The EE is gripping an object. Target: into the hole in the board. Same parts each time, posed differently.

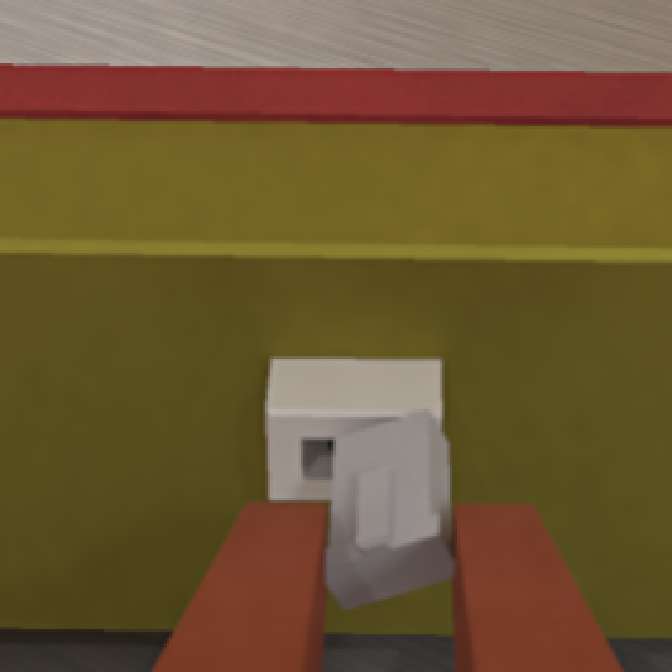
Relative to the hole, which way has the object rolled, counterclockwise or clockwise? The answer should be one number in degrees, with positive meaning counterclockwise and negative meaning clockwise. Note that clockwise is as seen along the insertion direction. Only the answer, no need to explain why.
24

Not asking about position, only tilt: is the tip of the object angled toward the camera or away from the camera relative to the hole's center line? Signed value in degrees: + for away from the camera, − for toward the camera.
0

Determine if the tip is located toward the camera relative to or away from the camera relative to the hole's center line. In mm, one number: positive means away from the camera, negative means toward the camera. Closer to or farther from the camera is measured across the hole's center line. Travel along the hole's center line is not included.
-4

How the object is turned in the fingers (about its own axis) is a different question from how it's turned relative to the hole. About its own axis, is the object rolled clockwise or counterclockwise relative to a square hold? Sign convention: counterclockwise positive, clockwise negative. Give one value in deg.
24
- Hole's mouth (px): (353,459)
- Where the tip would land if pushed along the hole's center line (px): (391,430)

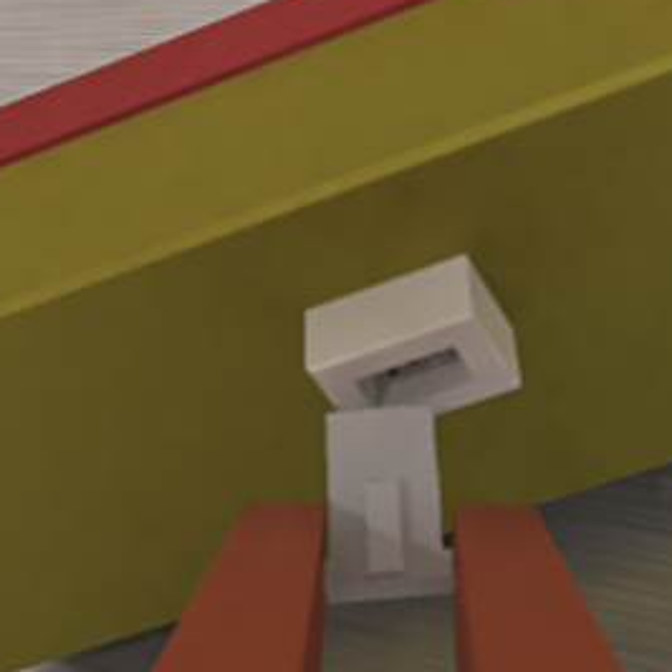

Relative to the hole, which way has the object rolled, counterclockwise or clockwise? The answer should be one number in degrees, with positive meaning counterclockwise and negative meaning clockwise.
-19

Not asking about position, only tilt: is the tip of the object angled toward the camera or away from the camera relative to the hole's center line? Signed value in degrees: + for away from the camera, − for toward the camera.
-17

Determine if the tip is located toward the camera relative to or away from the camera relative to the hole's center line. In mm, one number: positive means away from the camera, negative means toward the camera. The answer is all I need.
2

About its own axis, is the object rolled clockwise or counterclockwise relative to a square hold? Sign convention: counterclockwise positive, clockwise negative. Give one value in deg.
5
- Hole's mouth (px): (414,380)
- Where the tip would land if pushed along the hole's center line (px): (379,397)
